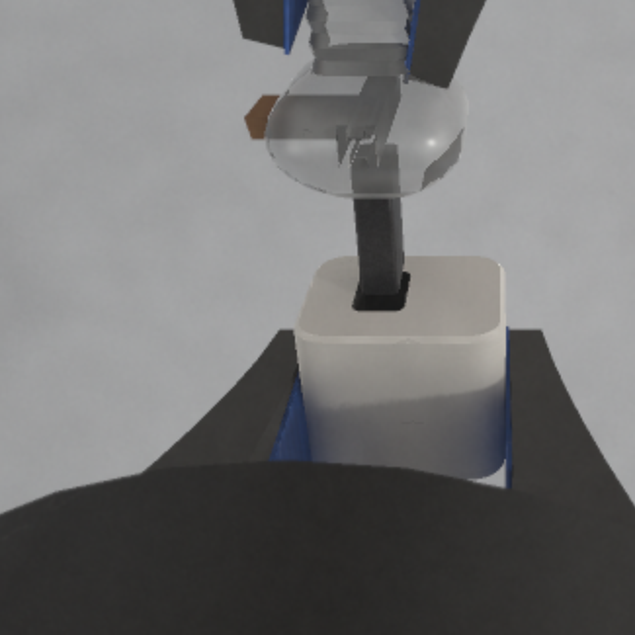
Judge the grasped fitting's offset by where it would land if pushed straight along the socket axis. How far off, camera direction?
3 mm too far from the camera.

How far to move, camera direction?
3 mm toward the camera.
